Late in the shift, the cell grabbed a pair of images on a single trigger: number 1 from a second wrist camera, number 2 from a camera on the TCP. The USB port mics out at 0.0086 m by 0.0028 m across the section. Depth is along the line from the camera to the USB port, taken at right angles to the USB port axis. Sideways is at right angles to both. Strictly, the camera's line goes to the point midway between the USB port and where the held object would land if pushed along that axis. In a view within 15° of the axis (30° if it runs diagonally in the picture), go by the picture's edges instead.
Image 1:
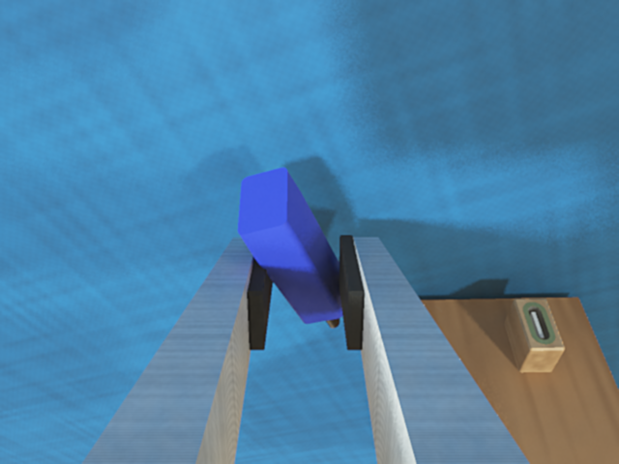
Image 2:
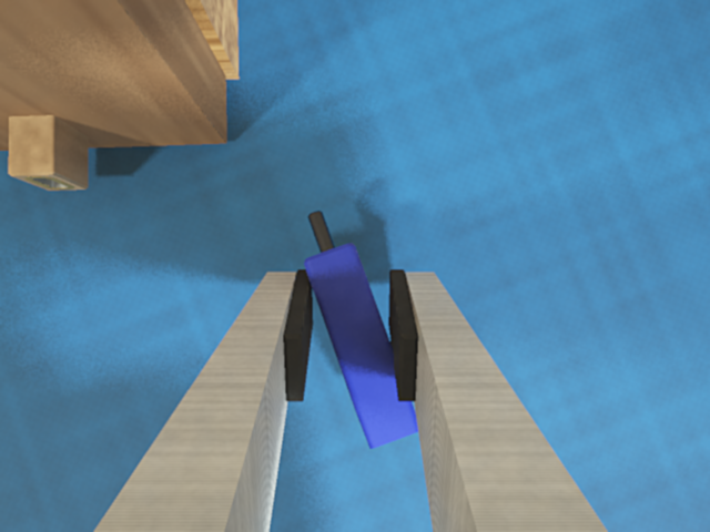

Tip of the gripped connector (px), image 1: (333, 310)
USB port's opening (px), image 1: (538, 322)
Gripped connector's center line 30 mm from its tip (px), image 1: (279, 225)
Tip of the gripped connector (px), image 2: (315, 217)
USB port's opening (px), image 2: (50, 183)
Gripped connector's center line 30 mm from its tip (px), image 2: (378, 392)
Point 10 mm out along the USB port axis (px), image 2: (50, 242)
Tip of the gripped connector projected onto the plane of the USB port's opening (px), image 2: (314, 173)
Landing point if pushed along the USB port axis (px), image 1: (333, 330)
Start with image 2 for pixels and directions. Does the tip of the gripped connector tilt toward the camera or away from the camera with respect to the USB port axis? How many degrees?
Away, 10°
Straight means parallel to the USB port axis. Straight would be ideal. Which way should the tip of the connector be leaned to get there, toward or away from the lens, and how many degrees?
Toward the lens, 10°
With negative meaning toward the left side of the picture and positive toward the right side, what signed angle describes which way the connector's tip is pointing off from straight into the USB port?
-16°
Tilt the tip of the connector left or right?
Right
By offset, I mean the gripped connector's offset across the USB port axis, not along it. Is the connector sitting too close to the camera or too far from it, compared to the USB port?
Too close
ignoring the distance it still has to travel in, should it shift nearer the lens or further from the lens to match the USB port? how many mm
further from the lens, 13 mm
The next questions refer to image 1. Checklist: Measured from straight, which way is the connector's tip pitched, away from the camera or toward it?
The tip is pitched 12° away from the camera.
